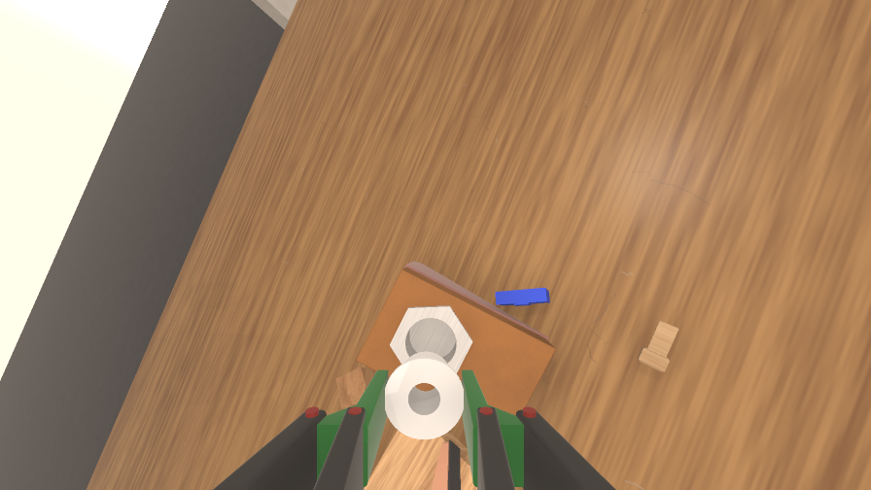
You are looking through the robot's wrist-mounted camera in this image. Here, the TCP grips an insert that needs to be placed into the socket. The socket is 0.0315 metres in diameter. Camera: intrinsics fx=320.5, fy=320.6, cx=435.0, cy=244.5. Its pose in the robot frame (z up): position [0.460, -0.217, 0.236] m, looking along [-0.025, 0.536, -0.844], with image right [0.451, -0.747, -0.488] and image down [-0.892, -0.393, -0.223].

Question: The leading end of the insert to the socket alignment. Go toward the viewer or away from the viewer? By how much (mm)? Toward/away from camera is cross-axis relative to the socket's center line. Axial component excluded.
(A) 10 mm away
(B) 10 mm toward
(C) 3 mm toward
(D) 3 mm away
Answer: B

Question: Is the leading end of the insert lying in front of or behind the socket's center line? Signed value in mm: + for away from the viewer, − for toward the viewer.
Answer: 10

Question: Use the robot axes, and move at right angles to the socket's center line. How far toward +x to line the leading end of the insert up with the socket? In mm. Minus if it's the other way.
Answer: 9

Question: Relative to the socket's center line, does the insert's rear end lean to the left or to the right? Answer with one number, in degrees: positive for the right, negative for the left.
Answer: 3.6

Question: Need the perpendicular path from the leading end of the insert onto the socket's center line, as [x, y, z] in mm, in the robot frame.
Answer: [8.9, 3.4, 1.9]
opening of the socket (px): (430, 343)
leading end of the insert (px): (425, 377)
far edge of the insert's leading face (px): (419, 402)
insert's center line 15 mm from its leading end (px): (424, 390)
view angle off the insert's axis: 22.5 degrees
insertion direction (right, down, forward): [0.06, 0.00, 1.00]
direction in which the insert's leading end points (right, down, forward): [0.00, 0.00, 1.00]
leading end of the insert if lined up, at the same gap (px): (426, 358)
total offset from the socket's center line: 10 mm
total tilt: 3.6 degrees
